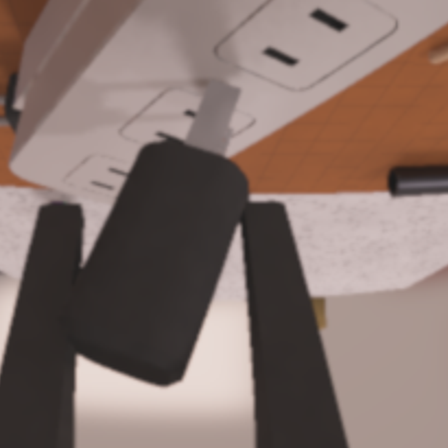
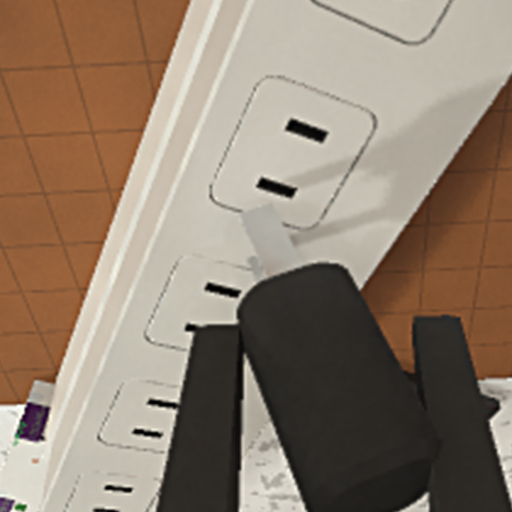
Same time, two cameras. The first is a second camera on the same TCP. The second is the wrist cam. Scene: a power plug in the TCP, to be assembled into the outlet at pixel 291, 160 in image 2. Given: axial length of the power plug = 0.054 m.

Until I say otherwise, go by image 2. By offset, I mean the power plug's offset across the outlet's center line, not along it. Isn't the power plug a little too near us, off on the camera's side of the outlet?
No

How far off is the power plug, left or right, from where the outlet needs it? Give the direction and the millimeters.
7.5 mm left

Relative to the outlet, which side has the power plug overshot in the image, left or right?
Left

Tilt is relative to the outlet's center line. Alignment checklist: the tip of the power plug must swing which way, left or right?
right

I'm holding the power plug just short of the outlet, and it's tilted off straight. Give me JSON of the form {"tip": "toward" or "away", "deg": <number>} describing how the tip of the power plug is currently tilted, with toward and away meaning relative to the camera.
{"tip": "toward", "deg": 9.1}

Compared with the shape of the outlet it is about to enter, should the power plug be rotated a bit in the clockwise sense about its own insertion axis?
Yes
